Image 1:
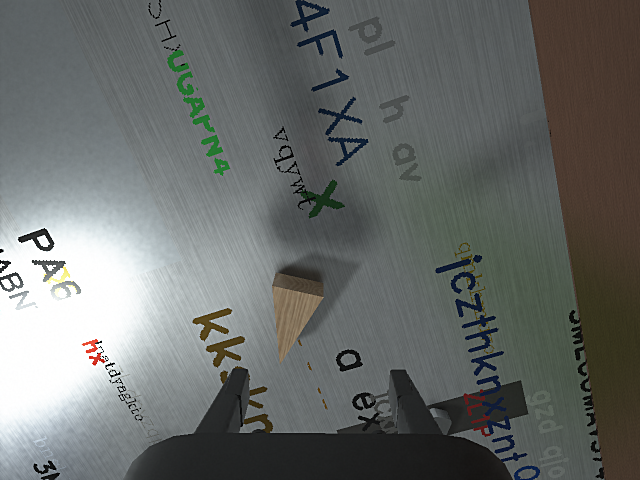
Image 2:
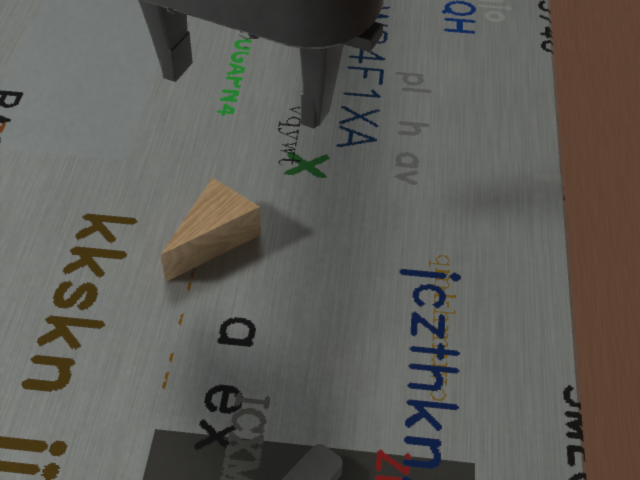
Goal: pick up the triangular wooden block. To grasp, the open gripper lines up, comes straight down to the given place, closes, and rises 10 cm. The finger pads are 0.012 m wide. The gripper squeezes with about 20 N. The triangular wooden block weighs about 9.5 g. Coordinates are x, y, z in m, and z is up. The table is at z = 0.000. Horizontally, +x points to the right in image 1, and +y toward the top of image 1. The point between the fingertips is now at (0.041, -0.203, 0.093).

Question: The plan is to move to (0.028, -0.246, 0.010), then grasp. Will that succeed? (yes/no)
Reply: yes
